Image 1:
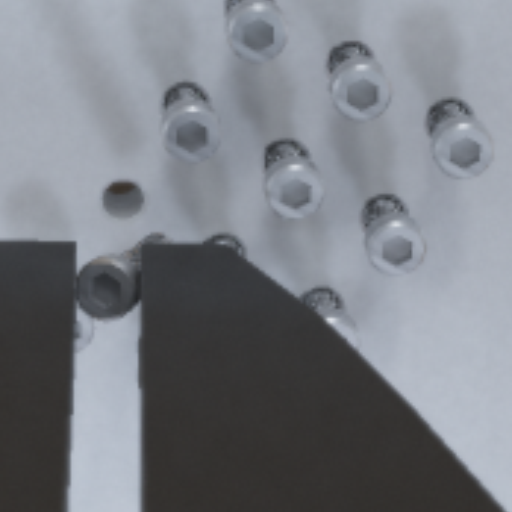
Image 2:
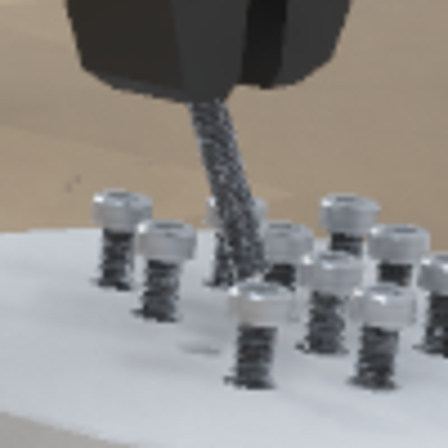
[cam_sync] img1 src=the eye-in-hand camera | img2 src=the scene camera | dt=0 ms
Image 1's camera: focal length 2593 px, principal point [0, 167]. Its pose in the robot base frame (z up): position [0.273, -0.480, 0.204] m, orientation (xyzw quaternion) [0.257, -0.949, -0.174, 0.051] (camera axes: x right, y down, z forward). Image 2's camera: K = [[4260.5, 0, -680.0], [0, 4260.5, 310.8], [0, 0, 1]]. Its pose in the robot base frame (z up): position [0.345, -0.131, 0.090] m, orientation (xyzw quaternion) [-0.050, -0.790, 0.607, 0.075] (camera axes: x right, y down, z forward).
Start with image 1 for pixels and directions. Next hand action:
Swing the gripped part's back end 14.0° right and 15.7° away from the camera, pivoting on its tip. Shift the gripped part 2.2 mm left and 2.2 mm toward the camera. Then guide it straight in.
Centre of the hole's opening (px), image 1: [123, 201]
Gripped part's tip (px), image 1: [158, 250]
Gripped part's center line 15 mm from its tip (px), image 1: [114, 283]
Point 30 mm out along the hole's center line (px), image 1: [145, 361]
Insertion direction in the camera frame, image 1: [-0.01, -0.36, 0.93]
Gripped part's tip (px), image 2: [252, 273]
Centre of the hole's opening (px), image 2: [202, 348]
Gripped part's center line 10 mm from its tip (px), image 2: [218, 148]
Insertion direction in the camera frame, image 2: [-0.06, 0.97, 0.25]
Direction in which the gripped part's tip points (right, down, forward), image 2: [0.30, 0.92, 0.25]
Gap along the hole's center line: 5.8 mm
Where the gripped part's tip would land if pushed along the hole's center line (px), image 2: [243, 349]
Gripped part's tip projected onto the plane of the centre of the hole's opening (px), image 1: [154, 222]
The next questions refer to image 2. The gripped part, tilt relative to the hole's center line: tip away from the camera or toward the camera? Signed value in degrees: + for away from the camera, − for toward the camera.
5.8
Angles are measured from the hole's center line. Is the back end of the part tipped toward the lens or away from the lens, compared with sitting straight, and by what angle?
Toward the lens, 5.8°
